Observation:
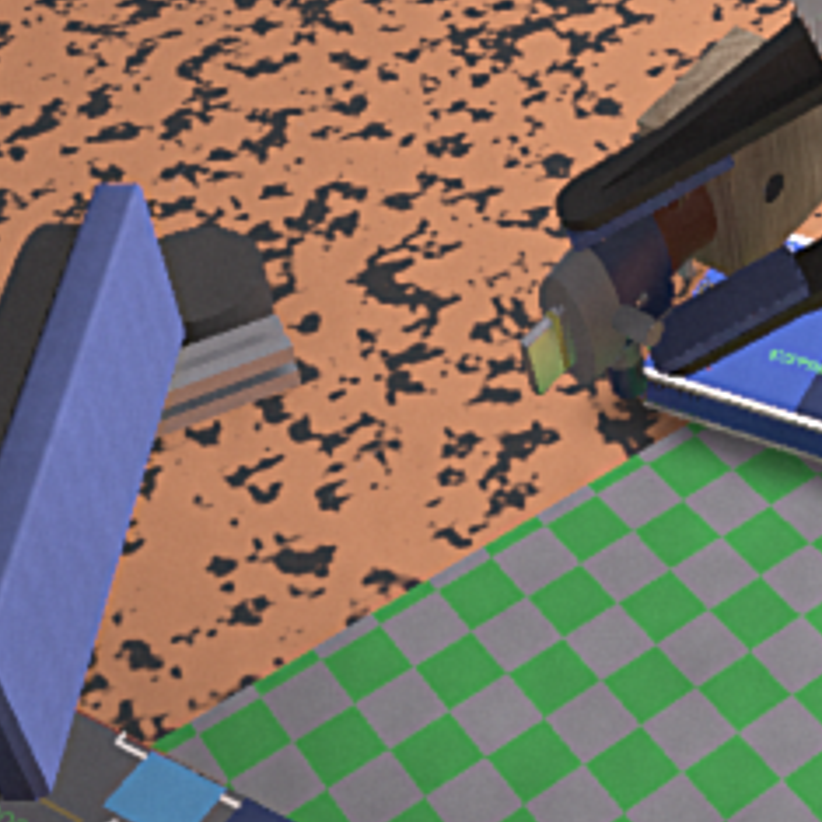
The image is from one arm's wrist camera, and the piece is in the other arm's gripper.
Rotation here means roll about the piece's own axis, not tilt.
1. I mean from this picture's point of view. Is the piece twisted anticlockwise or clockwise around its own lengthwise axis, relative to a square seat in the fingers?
Clockwise
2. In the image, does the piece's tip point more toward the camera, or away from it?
Toward
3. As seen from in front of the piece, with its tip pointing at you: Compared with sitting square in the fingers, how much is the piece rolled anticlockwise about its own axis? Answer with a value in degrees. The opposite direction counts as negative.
-18
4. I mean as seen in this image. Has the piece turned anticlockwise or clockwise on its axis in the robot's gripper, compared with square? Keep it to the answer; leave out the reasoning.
Clockwise
